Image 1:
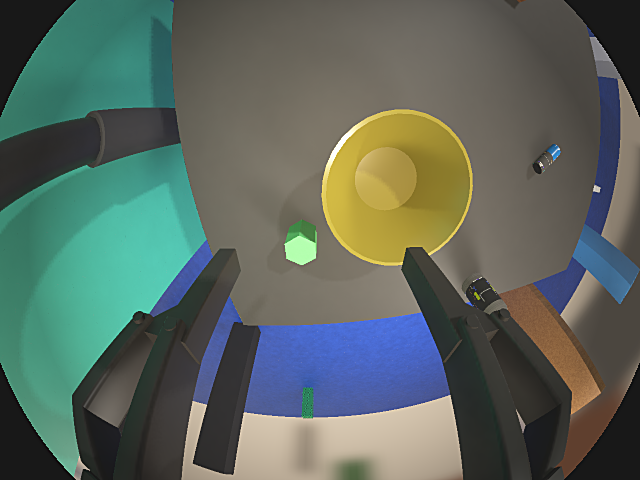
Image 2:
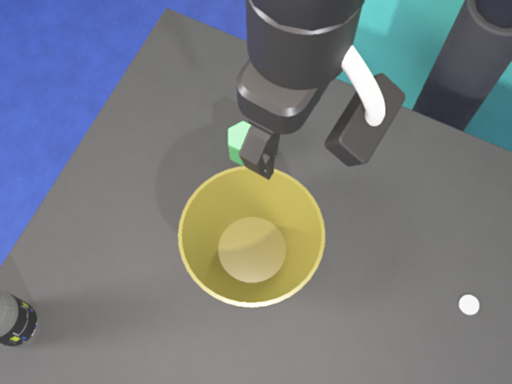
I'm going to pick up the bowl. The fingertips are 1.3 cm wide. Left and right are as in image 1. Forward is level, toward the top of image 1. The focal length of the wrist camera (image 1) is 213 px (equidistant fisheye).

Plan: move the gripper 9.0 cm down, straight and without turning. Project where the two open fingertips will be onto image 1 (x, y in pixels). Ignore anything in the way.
[274, 198] and [366, 198]

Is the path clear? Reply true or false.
true
